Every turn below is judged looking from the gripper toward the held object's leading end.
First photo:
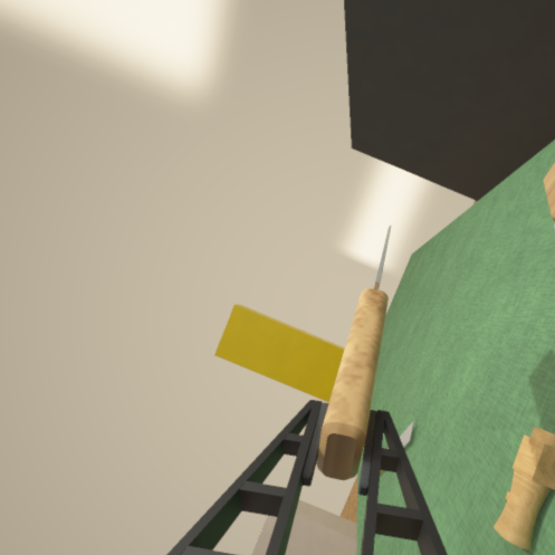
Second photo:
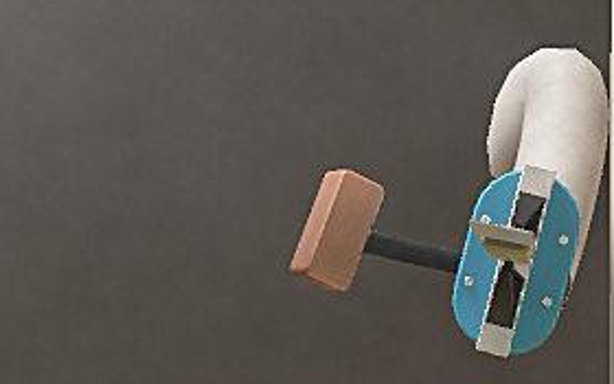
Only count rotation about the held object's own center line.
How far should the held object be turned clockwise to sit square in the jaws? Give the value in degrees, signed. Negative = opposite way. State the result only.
-3
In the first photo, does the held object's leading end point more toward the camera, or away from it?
Away
